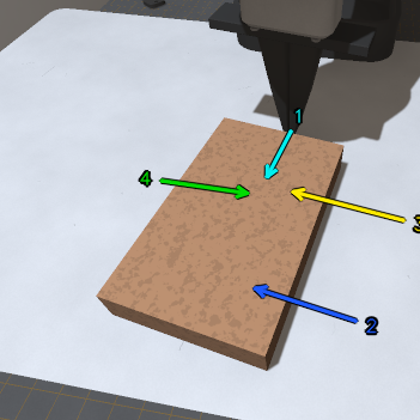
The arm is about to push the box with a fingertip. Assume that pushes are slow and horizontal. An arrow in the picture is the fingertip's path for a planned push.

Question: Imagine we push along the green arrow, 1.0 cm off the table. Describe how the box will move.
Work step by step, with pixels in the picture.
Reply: The push goes from [161, 180] to [247, 193].
In the picture, it goes mostly right.
The center of mass is at [241, 220].
The push's line passes above the center of mass.
Pushing right, above the center of mass, turns it clockwise.
Answer: It slides, and turns clockwise by about 20° (seen from above).
